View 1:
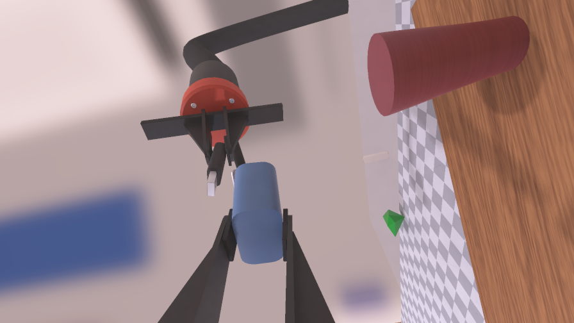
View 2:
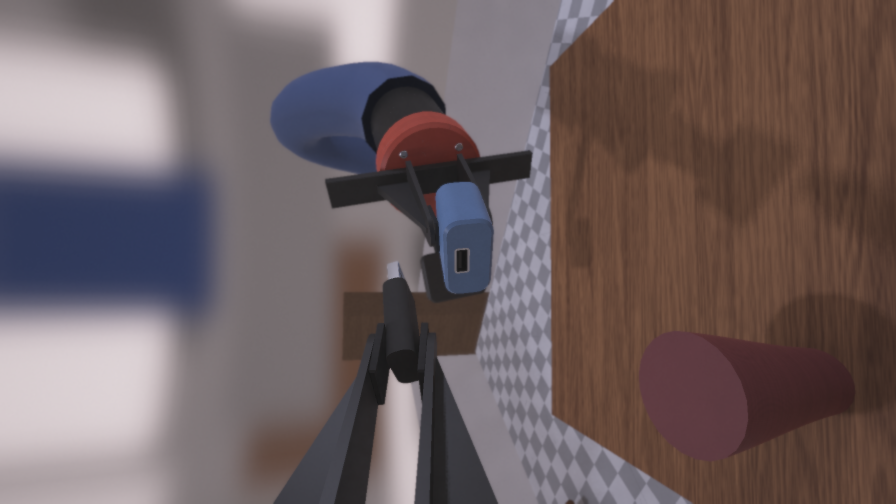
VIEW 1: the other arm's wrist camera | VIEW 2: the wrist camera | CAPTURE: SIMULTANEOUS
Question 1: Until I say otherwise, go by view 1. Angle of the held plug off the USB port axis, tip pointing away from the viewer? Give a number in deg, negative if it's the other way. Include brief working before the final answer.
Tip at (210, 189)
30 mm back along its center line: (217, 162)
If it were straight, that would be at (215, 161)
The difference has a component of 0.6 px away from the viewer
At about 1.06 px/mm, that's 0.6 / 1.06 = 0.6 mm
Its back end leans asin(0.6 / 30) = 1° that way, so its tip points toward the viewer
Final answer: -1
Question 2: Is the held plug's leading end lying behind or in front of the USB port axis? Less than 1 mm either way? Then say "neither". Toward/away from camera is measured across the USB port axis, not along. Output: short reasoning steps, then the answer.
Tip at (210, 189), USB port at (252, 190)
Gap along the axis ≈ 15.6 mm
Pushed straight in, it lands at (207, 207)
Its miss has a component of 19.0 px away from the viewer
Scale that way ≈ 1.18 px/mm
Offset = 19.0 / 1.18 = 16.1 mm
Final answer: Behind
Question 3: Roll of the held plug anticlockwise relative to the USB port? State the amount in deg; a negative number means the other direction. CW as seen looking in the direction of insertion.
+11
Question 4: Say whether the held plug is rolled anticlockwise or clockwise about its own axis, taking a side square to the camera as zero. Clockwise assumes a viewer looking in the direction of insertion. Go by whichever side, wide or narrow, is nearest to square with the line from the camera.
Clockwise
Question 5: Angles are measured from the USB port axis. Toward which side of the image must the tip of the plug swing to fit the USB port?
Right
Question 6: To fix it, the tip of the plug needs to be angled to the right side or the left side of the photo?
It needs to be angled to the right side.
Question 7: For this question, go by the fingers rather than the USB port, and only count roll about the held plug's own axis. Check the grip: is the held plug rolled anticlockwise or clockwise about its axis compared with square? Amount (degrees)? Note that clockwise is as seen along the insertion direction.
12° anticlockwise
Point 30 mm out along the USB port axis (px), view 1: (252, 160)
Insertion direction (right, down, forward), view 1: [0.12, 0.63, -0.77]
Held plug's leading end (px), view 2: (397, 273)
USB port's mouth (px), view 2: (462, 260)
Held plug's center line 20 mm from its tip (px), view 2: (400, 308)
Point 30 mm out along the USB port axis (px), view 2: (473, 309)
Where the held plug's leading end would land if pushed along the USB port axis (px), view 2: (396, 249)
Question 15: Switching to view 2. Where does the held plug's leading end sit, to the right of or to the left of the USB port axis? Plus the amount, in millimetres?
27.8 mm left
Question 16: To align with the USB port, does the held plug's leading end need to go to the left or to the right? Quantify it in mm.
27.8 mm right
